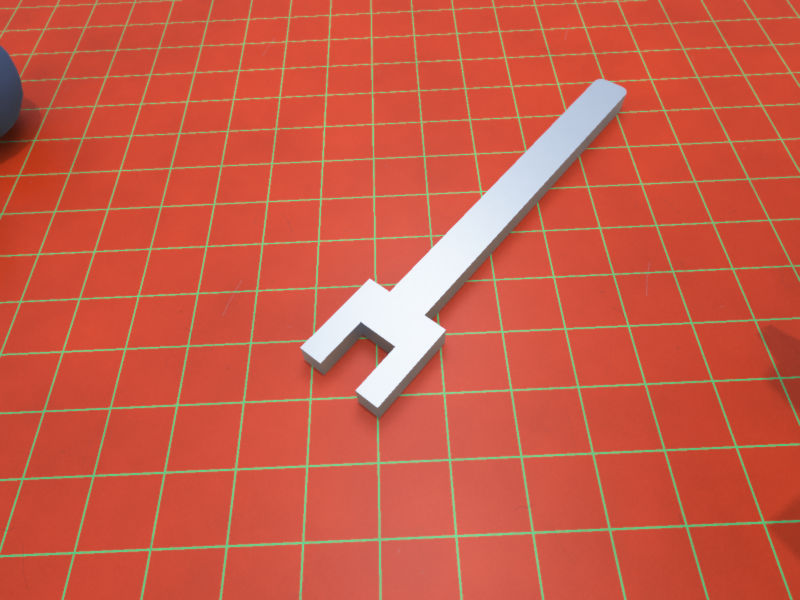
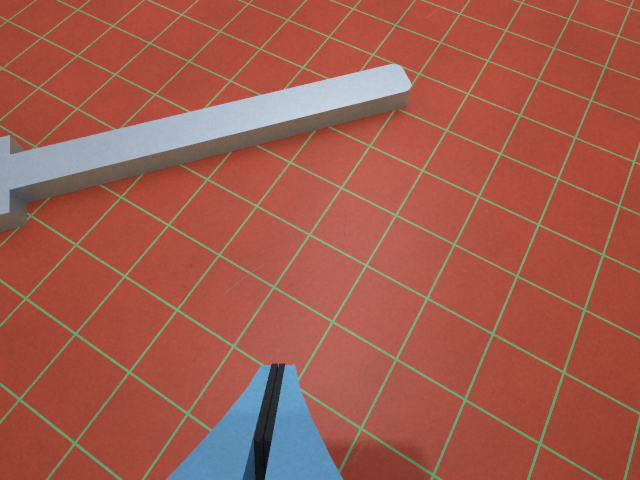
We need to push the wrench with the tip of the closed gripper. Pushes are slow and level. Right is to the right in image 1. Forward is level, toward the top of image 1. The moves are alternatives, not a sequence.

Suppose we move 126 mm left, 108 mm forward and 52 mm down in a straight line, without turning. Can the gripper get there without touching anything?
No.

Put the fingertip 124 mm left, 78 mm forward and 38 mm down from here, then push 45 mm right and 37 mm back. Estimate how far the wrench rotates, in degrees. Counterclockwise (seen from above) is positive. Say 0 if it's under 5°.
-24

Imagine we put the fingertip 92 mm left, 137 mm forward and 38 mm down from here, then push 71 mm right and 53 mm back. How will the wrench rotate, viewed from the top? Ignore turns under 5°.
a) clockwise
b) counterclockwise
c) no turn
a
